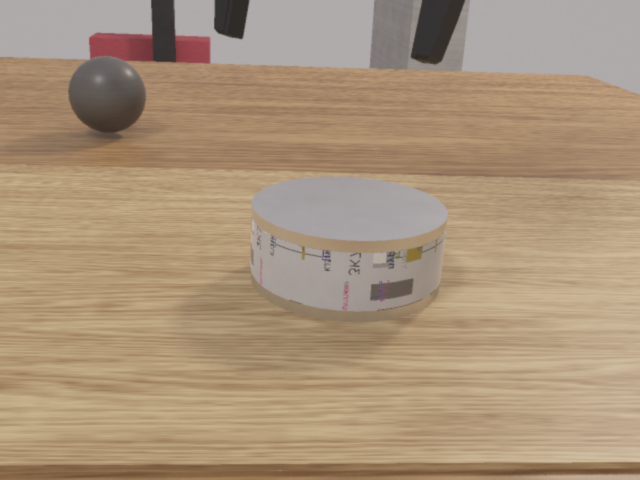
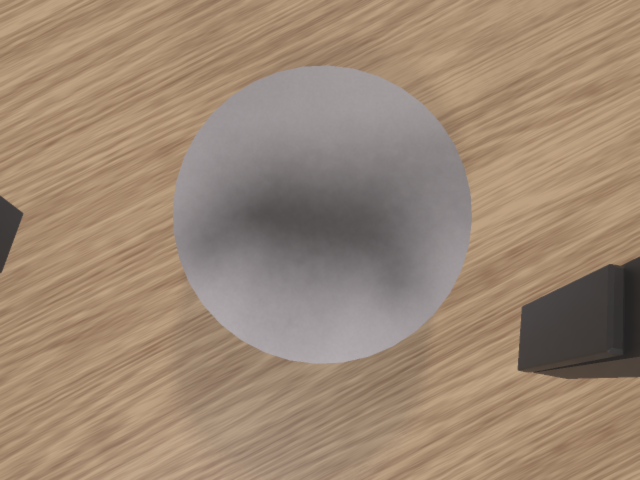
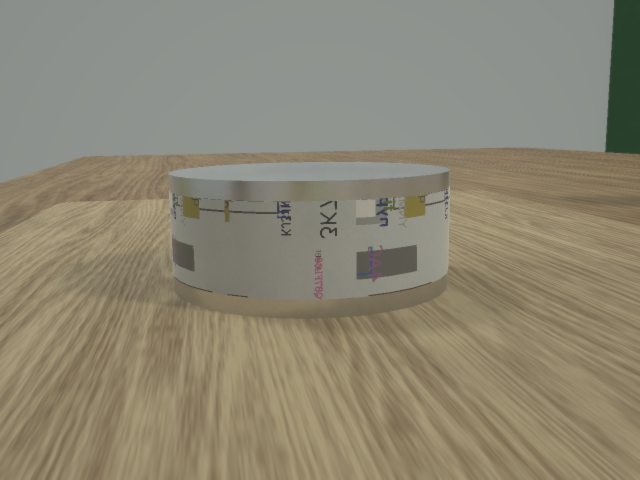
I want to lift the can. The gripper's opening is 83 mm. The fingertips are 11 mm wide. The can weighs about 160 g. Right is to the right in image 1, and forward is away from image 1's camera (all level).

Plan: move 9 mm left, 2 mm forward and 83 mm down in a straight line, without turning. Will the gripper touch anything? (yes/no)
yes
